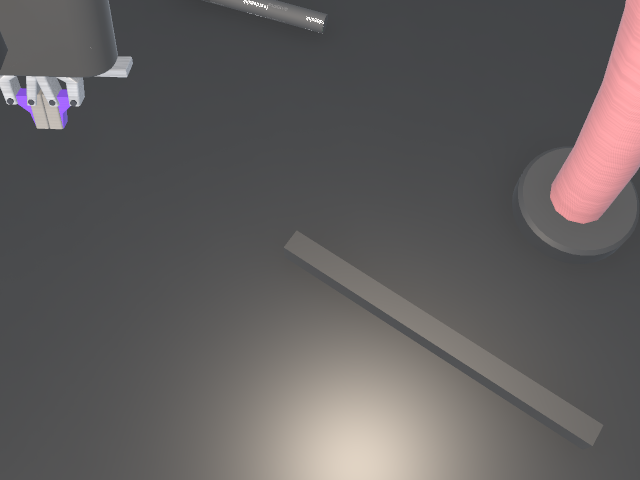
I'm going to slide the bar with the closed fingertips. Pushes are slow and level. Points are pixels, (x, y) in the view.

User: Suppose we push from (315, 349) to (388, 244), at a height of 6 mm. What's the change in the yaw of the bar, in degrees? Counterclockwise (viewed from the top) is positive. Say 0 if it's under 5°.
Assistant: -31
